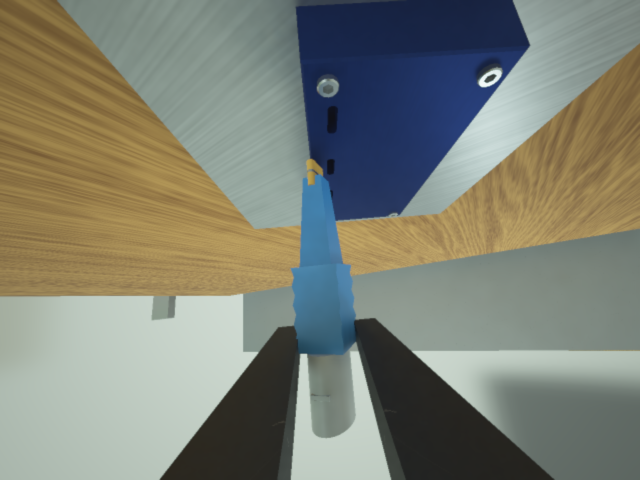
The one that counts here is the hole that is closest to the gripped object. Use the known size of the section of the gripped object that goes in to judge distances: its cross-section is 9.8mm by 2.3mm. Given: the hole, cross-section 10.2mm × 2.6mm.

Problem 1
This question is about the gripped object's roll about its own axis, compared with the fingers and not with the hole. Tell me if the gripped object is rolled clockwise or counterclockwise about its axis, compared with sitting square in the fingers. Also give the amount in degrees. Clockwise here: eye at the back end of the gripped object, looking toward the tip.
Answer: counterclockwise, 22 degrees
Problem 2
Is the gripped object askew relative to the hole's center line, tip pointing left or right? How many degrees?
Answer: right, 1 degree
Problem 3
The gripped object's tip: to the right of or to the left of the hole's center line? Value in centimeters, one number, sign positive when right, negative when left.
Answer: -0.5
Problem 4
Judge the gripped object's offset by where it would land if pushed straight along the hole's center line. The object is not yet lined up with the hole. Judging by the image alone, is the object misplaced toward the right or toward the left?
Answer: Toward the left
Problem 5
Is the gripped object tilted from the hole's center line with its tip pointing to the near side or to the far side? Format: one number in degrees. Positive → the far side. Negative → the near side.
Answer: -6
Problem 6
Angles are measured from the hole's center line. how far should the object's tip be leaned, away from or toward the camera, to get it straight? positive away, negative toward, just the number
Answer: +6°
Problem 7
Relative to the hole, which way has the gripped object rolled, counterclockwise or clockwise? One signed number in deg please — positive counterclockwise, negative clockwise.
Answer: 22
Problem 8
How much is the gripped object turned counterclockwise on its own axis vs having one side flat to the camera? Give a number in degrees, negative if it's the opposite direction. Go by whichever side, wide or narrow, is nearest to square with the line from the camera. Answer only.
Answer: 21
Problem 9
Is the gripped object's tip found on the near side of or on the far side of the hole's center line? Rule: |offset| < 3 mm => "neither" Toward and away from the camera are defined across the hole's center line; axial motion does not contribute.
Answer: near side
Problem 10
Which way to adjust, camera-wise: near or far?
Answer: Far.
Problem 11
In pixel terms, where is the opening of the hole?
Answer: (330, 167)
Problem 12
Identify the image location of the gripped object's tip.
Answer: (314, 165)
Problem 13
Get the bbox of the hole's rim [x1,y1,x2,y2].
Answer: [326, 158, 334, 174]
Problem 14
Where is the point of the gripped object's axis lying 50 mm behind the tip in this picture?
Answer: (326, 322)
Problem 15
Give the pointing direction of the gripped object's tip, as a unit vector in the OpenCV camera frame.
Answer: [-0.08, -0.98, 0.16]
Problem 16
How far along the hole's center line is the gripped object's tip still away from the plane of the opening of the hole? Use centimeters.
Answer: 0.1 cm
